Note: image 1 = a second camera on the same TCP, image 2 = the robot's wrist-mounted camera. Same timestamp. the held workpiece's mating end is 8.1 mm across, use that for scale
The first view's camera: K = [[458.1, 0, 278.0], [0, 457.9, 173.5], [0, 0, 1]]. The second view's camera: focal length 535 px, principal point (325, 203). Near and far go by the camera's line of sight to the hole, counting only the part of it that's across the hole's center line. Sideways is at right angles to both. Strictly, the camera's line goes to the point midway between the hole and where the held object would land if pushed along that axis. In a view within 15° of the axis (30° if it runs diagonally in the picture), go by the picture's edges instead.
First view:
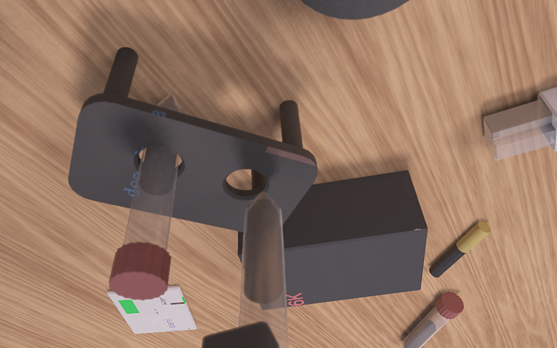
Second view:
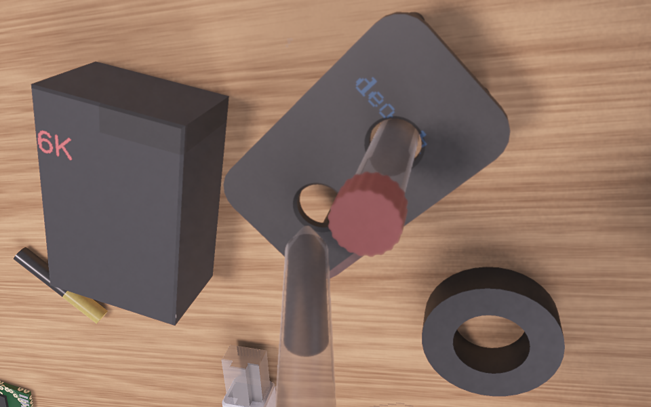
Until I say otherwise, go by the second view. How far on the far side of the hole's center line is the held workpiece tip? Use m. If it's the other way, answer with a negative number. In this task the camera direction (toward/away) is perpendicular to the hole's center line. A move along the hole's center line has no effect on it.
+0.0041
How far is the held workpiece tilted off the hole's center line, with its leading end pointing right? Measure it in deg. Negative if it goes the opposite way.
-16
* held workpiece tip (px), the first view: (263, 195)
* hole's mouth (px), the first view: (245, 185)
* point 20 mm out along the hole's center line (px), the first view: (246, 257)
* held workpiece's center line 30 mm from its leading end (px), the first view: (263, 290)
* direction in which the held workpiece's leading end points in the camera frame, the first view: [-0.03, -0.52, 0.85]
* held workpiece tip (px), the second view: (306, 229)
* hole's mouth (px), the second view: (319, 208)
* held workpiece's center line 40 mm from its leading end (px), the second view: (305, 394)
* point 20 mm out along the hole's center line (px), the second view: (289, 261)
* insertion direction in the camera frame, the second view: [0.24, -0.44, 0.86]
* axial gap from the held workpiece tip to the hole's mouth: 0.0030 m
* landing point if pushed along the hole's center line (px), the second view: (310, 222)
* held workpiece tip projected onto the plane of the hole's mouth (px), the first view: (263, 185)
